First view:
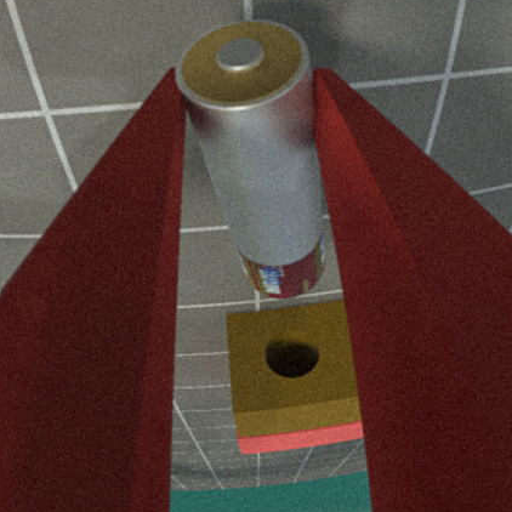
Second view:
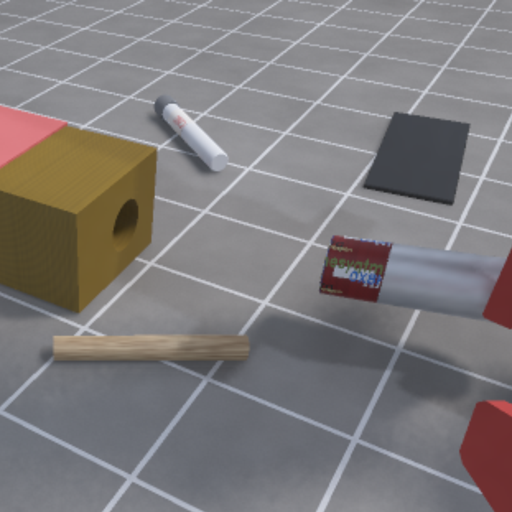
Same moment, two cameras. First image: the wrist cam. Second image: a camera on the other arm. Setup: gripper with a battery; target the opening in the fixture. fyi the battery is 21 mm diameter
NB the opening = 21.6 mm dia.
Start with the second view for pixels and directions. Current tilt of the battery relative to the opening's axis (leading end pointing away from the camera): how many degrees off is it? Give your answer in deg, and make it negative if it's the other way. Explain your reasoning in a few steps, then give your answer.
If it were straight, the battery would be seen about 83° from end-on
It's seen about 85° from end-on
Its back end leans 85 - 83 = 2° further from the camera, so its leading end points nearer to the camera
Answer: -2
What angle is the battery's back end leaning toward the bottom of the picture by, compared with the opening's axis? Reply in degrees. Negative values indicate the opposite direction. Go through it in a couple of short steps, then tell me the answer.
Leading end at (325, 264)
50 mm back along its center line: (481, 288)
If it were straight, that would be at (474, 308)
The difference has a component of 21.7 px toward the top of the picture
At about 3.21 px/mm, that's 21.7 / 3.21 = 6.8 mm
Its back end leans asin(6.8 / 50) = 8° that way, so its leading end points toward the bottom of the picture
Answer: -8
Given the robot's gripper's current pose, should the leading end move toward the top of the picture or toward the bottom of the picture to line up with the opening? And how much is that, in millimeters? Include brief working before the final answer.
Leading end at (325, 264), opening at (125, 225)
Gap along the axis ≈ 80.6 mm
Pushed straight in, it lands at (131, 207)
Its miss has a component of 18.7 px toward the top of the picture
Scale that way ≈ 2.53 px/mm
Offset = 18.7 / 2.53 = 7.4 mm
Answer: down, 7.4 mm
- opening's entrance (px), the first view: (292, 353)
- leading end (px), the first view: (284, 262)
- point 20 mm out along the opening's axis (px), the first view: (293, 334)
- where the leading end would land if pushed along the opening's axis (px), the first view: (281, 367)
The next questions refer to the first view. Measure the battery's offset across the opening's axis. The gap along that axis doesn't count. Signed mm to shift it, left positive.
-3.8 mm
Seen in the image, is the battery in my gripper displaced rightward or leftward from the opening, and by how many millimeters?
Leftward, 3.8 mm
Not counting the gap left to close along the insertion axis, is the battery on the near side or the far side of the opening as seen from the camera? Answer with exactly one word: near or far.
near
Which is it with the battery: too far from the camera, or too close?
Too close to the camera, 6.4 mm.
